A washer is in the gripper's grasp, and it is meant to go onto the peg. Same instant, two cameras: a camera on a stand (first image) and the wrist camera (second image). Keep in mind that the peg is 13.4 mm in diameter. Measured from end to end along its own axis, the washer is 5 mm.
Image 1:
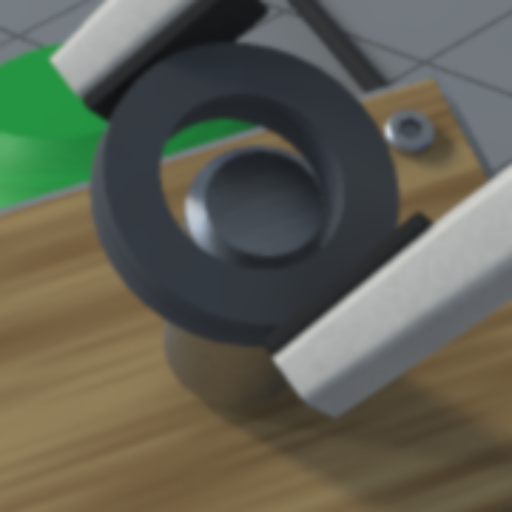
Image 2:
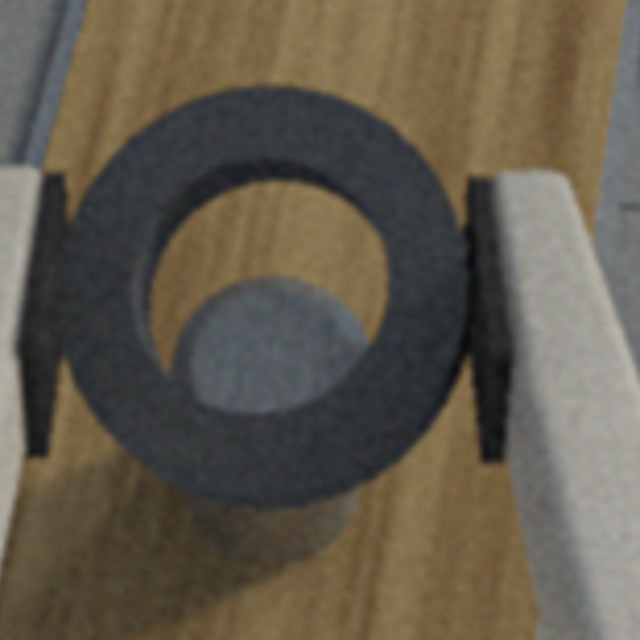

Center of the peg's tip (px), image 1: (264, 202)
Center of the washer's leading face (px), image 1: (236, 205)
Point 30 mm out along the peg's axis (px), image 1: (305, 11)
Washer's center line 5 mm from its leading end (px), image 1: (252, 181)
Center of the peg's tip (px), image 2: (272, 366)
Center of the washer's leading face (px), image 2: (272, 302)
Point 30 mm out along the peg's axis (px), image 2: (275, 187)
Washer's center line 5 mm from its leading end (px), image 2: (258, 283)
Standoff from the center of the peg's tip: 2.7 mm
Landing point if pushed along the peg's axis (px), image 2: (272, 316)
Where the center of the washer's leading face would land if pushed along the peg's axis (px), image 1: (233, 220)
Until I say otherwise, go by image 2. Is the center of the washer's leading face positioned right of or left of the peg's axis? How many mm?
Left, 0.1 mm
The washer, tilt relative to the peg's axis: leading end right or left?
Right
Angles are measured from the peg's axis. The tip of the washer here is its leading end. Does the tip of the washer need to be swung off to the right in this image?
No.
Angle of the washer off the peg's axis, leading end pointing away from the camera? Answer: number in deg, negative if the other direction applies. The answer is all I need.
5.4
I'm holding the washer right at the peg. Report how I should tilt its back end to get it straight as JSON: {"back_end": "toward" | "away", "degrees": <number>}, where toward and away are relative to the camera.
{"back_end": "away", "degrees": 5.4}
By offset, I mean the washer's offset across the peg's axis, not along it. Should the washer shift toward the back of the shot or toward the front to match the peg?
Toward the front
